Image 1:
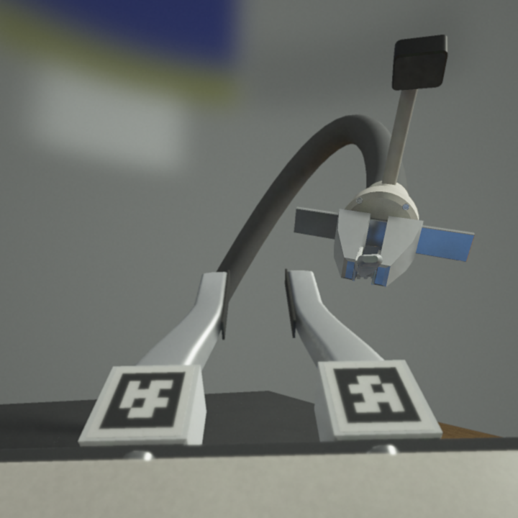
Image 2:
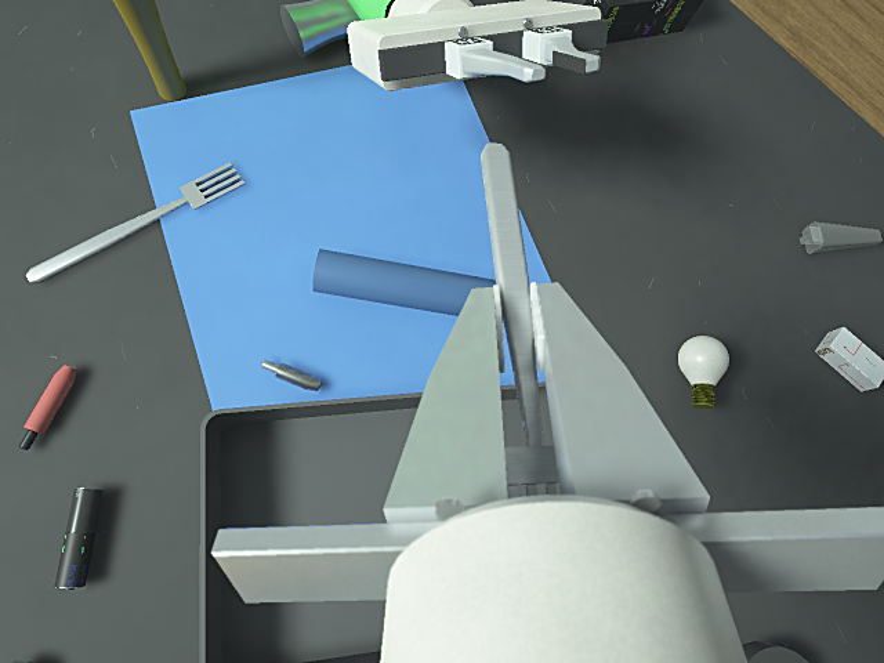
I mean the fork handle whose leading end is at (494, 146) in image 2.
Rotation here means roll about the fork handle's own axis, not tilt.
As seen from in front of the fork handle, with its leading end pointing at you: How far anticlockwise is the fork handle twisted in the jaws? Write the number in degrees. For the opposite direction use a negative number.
14

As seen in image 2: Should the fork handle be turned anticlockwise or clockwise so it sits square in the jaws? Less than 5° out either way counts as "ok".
Anticlockwise

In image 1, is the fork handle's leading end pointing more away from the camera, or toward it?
Toward
